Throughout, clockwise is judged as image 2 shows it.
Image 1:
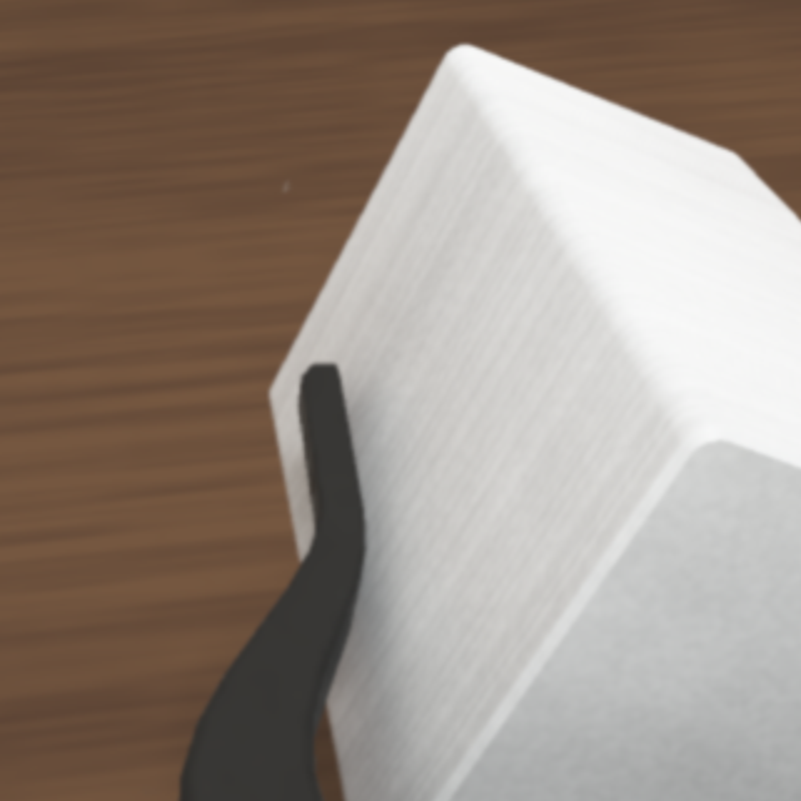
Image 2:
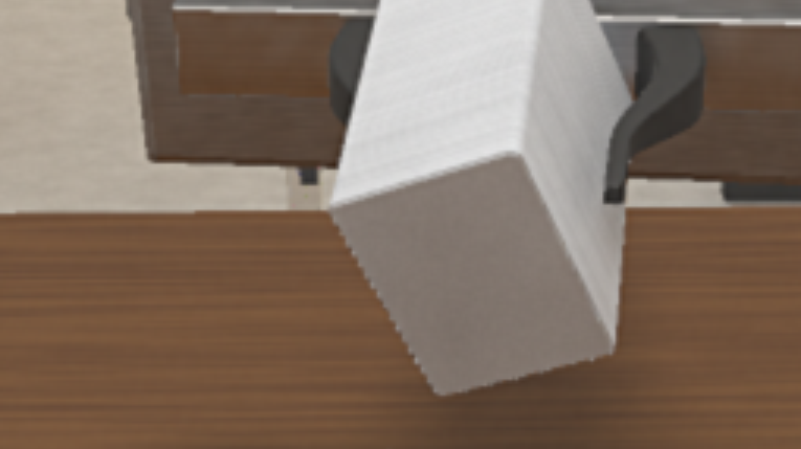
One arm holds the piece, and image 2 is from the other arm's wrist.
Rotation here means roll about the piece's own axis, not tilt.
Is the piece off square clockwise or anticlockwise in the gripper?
Anticlockwise
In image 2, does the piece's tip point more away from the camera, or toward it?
Toward
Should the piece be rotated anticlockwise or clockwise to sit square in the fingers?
Clockwise
